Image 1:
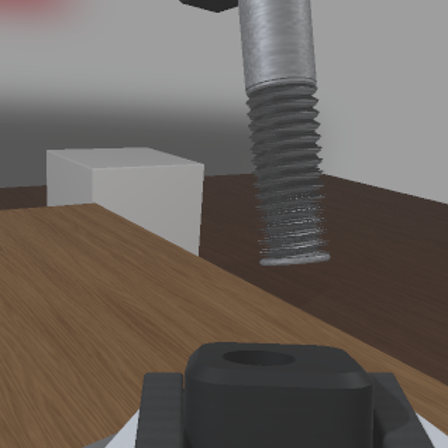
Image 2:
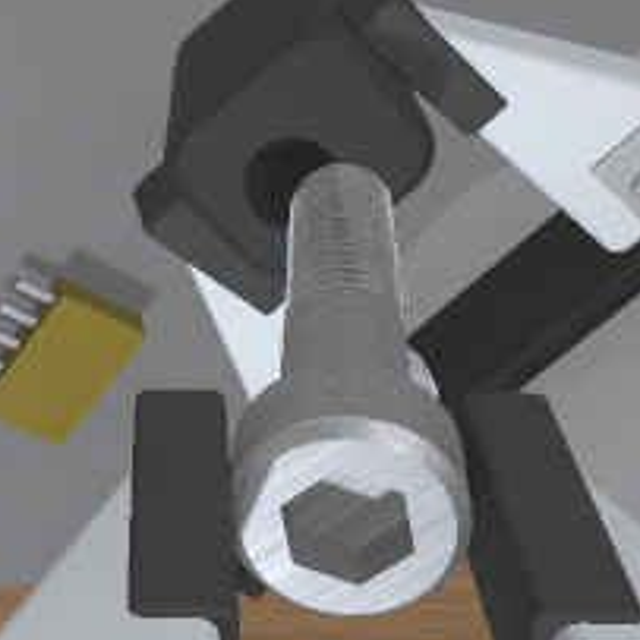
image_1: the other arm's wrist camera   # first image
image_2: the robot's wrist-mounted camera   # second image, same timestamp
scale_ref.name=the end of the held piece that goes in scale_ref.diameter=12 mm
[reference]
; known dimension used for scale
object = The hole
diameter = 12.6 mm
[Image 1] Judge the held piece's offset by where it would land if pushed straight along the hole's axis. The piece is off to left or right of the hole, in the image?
Right
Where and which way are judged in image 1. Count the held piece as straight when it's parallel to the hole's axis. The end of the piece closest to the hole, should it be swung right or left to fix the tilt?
It should be swung left.
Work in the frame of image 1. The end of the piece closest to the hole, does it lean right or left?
It leans right.
